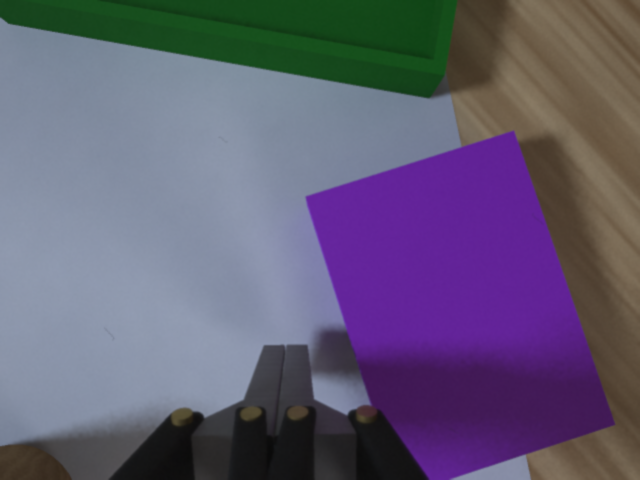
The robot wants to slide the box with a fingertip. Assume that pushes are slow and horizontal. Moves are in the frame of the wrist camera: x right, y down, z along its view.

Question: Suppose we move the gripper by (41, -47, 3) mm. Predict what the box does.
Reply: It slides, and turns clockwise by about 40° (seen from above).

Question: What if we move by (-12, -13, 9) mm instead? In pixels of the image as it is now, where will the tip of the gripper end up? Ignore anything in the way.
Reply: (248, 317)

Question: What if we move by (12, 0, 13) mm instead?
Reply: (325, 357)
